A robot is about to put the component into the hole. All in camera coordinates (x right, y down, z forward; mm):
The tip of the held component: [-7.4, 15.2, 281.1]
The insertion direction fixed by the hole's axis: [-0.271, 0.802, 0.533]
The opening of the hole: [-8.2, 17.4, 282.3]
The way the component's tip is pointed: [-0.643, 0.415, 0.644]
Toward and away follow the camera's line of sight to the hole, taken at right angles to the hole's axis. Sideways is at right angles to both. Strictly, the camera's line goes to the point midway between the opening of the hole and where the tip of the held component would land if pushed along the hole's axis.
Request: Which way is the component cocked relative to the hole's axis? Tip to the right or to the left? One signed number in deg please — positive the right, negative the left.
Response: -28
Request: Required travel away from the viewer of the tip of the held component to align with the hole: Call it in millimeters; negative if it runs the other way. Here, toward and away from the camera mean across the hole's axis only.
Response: -0.2
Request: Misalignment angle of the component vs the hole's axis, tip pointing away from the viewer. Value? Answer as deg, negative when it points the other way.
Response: 15
